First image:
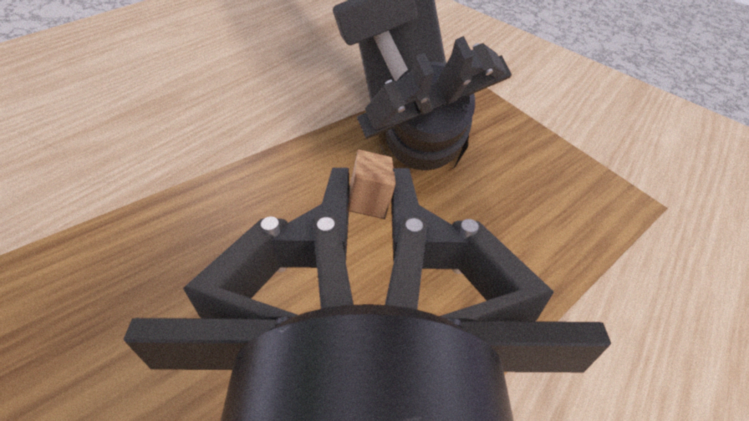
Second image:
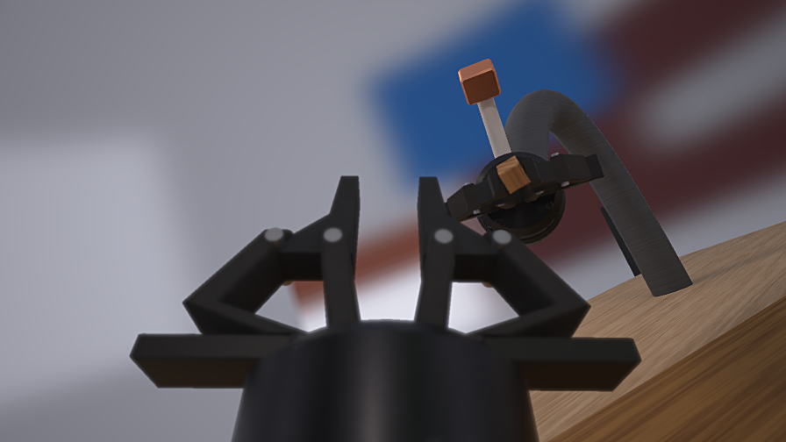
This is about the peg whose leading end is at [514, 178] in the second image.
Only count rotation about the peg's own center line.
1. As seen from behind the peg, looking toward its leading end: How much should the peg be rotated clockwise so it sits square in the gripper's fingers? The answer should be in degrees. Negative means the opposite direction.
-13

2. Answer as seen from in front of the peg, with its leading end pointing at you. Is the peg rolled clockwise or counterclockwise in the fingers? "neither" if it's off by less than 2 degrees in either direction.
Counterclockwise

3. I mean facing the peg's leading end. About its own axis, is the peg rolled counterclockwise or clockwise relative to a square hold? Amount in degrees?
Counterclockwise, 13 degrees

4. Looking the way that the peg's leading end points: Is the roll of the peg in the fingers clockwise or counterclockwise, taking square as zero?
Clockwise
